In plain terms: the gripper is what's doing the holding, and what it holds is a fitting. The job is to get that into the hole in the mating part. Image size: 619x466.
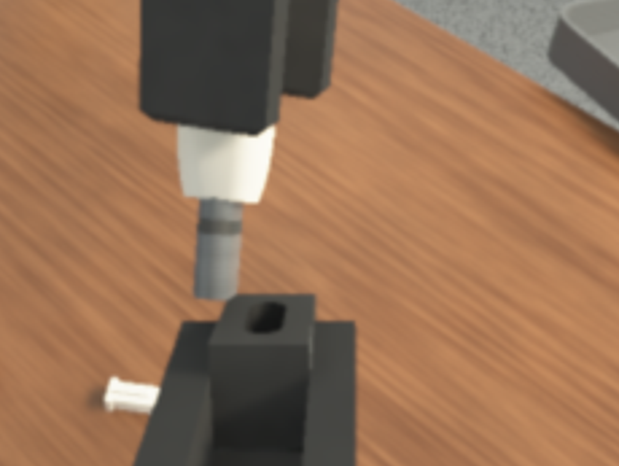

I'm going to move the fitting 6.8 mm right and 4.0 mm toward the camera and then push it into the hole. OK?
Not yet. Tilt the fitting's back end 6° left and 12° toward the camera, pivoting on its tip. Then make that move, and guide it straight in.

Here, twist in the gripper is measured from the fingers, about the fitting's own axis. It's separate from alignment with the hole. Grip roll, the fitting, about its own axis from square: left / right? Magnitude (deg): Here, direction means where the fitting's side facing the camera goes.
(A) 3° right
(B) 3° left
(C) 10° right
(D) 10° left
C

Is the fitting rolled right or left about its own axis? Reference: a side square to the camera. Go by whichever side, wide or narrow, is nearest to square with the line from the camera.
Left
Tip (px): (215, 295)
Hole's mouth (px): (265, 317)
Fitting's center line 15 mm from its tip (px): (222, 187)
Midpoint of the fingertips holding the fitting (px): (243, 107)
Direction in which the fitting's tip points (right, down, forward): [-0.08, 0.99, 0.08]
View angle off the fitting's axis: 84°
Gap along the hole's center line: 2.1 mm
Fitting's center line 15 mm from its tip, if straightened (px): (210, 189)
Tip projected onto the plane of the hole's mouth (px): (216, 309)
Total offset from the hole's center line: 7.9 mm
